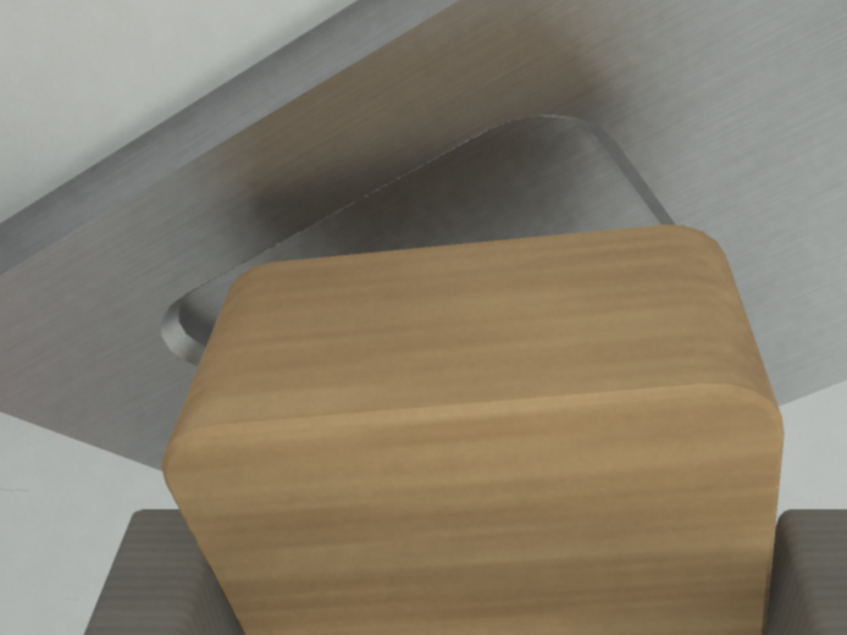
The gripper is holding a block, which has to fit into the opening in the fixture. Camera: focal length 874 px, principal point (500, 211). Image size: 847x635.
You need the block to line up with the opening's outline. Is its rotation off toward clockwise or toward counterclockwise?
It's off toward clockwise.
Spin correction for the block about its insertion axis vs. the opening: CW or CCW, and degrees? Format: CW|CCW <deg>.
CCW 24
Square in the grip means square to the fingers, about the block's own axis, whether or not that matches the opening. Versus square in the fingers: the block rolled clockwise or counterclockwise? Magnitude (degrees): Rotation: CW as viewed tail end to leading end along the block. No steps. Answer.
Counterclockwise, 7°
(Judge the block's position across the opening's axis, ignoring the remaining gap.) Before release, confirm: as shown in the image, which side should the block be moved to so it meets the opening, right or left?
Left
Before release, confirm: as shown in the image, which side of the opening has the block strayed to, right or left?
Right
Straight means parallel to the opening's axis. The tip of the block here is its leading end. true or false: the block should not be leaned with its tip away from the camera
true
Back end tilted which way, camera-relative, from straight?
Toward the camera.
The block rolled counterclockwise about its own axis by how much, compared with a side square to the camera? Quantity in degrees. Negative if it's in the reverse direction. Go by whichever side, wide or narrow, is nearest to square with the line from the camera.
7
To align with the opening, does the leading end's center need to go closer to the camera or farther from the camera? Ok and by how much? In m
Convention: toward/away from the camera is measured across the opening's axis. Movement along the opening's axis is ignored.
Farther, 0.0039 m
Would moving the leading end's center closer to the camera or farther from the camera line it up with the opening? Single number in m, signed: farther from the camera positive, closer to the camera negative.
0.0039
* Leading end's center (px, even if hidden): (496, 418)
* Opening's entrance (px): (471, 329)
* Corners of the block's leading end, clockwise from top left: (219, 268), (722, 220), (713, 535), (332, 562)
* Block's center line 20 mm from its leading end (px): (496, 558)
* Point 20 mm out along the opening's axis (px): (495, 459)
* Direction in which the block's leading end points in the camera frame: [0.00, -0.57, 0.82]
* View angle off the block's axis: 48°
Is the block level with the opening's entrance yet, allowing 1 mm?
No
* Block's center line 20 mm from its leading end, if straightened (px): (526, 578)
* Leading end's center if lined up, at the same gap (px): (490, 433)
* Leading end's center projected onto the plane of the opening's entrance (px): (477, 312)
